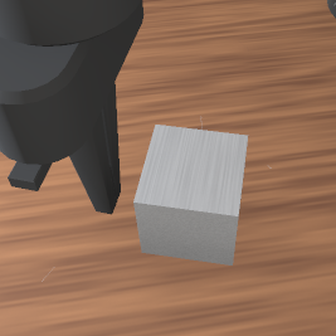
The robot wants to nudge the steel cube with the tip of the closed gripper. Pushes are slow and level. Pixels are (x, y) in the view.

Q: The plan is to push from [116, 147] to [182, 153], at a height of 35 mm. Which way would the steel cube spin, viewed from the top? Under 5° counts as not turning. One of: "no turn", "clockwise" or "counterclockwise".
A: clockwise

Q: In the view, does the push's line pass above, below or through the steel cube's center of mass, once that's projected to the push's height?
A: Above it

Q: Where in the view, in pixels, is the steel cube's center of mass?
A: [194, 195]
